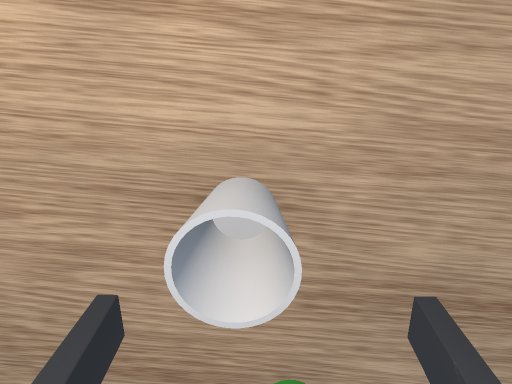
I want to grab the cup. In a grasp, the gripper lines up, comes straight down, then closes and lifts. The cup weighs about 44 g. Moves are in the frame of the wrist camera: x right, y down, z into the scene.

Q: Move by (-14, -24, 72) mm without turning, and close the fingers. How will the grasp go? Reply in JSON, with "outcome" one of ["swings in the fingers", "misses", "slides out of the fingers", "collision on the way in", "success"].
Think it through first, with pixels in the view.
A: Open fingertips: (144, 226) and (327, 226)
Their height above the table: 47 mm
Way in: clear.
The fingers overlap it by 27 mm from their tips.
Width at the pads: 63 mm
Once gripped, the pads press on it about 10° from head-on.
Weight: about 44 g
Center of mass: (238, 234), 11 mm horizontally from the middle of where it's gripped
The pads can hold that.
Answer: {"outcome": "success"}

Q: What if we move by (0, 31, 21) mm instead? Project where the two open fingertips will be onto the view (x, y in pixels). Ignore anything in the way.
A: (140, 376) and (388, 379)
